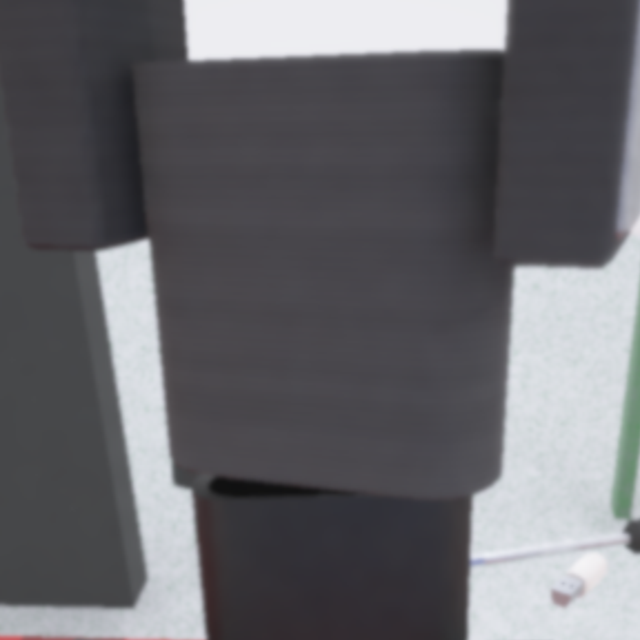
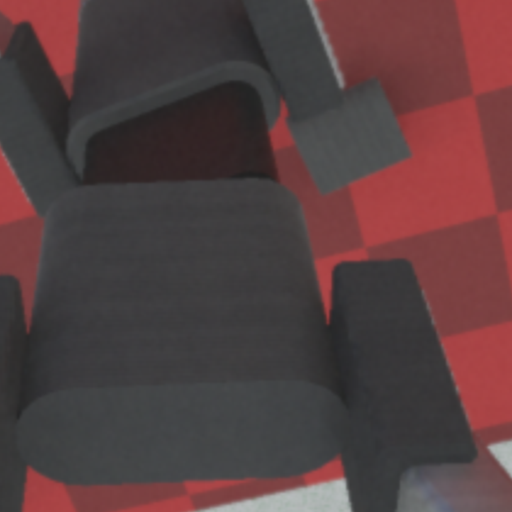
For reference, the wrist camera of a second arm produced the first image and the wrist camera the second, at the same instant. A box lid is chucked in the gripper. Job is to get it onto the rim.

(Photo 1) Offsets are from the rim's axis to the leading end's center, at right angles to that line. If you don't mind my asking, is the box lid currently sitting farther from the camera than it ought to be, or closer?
closer

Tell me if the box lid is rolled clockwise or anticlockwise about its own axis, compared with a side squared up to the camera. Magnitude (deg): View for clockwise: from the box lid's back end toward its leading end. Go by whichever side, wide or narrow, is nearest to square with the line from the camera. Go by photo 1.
clockwise, 21°

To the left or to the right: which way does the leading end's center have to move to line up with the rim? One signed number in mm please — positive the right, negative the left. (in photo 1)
0.1

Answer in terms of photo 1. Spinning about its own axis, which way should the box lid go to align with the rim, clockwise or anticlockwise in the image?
It should go anticlockwise.

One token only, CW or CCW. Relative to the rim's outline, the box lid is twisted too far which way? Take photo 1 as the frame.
CW

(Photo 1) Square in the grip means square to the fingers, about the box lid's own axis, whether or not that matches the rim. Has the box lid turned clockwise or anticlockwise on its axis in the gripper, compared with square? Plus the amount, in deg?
0°

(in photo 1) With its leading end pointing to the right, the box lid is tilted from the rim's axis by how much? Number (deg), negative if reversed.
-1
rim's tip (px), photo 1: (332, 480)
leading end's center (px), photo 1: (330, 462)
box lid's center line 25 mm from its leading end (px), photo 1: (324, 123)
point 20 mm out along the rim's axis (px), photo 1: (324, 229)
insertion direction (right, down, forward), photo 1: [0.03, 0.91, 0.41]
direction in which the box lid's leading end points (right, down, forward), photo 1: [0.02, 0.91, 0.41]
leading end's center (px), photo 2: (174, 225)
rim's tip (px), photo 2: (179, 226)
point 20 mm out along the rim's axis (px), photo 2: (188, 354)
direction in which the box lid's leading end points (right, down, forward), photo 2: [-0.02, -0.53, 0.85]
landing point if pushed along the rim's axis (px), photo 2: (173, 212)
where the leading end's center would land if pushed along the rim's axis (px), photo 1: (331, 488)

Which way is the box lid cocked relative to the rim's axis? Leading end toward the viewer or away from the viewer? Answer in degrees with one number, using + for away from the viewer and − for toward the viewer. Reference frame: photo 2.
0
